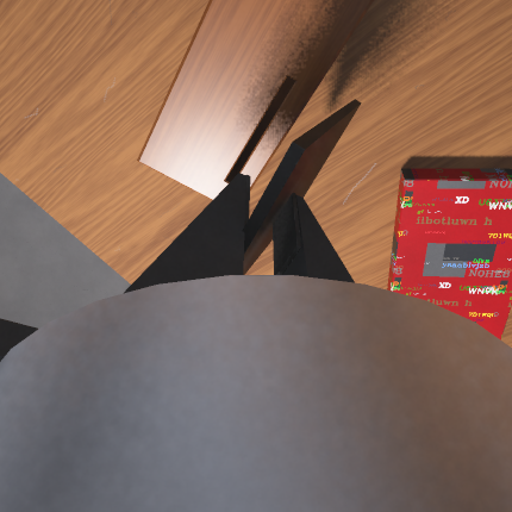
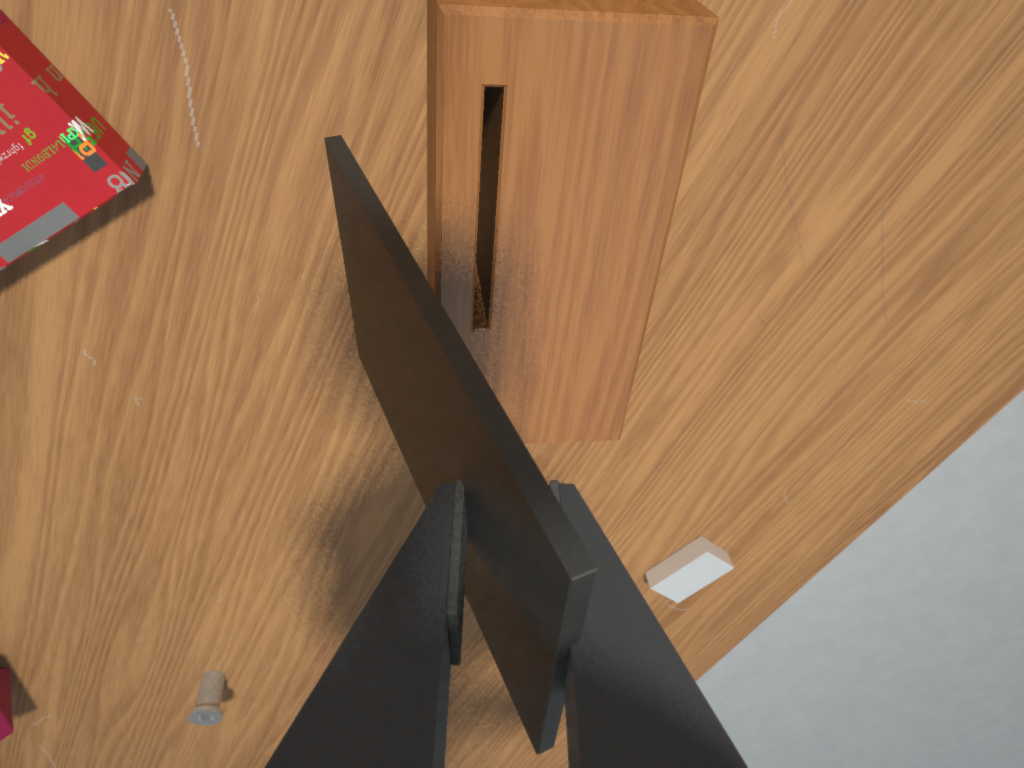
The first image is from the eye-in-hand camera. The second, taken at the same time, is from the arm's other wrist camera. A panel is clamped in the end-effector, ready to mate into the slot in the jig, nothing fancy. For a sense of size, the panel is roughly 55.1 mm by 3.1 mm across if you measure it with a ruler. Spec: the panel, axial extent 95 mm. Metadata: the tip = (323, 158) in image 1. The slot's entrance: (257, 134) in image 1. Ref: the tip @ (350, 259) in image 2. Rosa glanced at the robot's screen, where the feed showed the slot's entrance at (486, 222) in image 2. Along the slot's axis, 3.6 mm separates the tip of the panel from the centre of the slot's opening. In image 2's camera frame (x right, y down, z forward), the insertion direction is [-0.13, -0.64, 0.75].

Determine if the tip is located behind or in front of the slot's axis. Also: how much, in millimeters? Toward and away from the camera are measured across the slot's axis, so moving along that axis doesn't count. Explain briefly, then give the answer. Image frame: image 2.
Image 2: tip at (350, 259), slot at (486, 222)
Image 1: tip at (323, 158), slot at (257, 134)
Let g be the gap along the axis, d the offset away from image 2's camera, and s the offset to the right in image 2
s ≈ -28.8 mm
In image 2 it looks 1.1 mm out along the axis: 0.48 g + 0.86 d + 0.17 s = 1.1
In image 1 it looks 1.7 mm out along the axis: 0.42 g - 0.9 d - 0.16 s = 1.7
Solving: g = 3.7 mm, d = 4.9 mm
Answer: 4.9 mm behind
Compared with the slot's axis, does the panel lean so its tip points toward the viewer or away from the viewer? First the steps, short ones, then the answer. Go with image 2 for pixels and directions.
If it were straight, the panel would be seen about 31° from end-on
It's seen about 38° from end-on
Its tail end leans 38 - 31 = 7° away from the viewer, so its tip points toward the viewer
Answer: Toward
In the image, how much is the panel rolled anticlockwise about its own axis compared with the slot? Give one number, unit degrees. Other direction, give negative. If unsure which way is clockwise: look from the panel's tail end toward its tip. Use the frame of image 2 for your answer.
4
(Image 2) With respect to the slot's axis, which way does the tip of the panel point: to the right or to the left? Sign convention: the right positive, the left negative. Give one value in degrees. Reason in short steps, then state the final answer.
Tip at (350, 259)
50 mm back along its center line: (436, 430)
If it were straight, that would be at (340, 424)
The difference has a component of 92.9 px to the right
At about 6.3 px/mm, that's 92.9 / 6.3 = 14.7 mm
Its tail end leans asin(14.7 / 50) = 17° that way, so its tip points to the left
Answer: -17
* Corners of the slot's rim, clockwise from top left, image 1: (287, 76), (295, 81), (232, 184), (225, 180)
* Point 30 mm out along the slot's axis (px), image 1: (248, 167)
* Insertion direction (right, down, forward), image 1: [0.11, -0.51, 0.85]
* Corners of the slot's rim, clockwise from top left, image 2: (484, 87), (504, 88), (488, 329), (472, 330)
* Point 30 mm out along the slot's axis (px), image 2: (504, 302)
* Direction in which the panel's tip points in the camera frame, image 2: [-0.42, -0.67, 0.61]
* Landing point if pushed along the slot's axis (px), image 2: (351, 250)
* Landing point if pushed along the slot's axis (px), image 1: (323, 154)
